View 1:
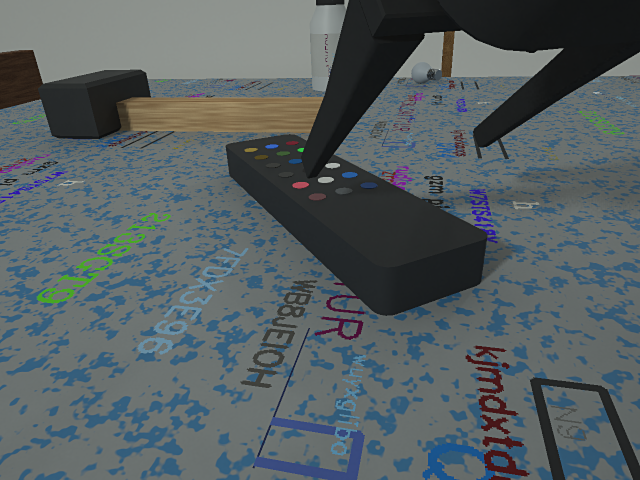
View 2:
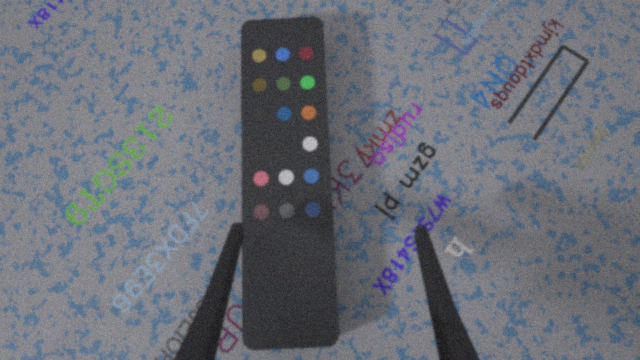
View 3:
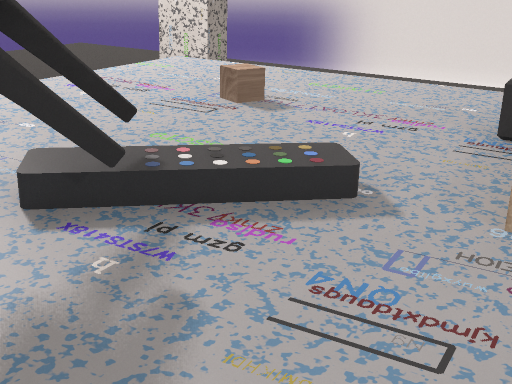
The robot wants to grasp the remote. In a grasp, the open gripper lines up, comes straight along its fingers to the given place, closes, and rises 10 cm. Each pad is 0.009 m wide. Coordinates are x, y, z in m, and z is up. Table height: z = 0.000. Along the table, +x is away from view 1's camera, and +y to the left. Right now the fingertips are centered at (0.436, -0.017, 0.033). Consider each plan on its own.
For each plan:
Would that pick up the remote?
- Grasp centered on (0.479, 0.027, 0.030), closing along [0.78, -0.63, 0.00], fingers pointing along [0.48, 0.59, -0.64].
No.
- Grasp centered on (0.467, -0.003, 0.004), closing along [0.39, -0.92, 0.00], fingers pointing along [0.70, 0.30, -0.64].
No.
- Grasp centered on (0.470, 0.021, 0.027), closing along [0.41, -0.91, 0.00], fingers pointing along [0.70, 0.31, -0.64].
No.
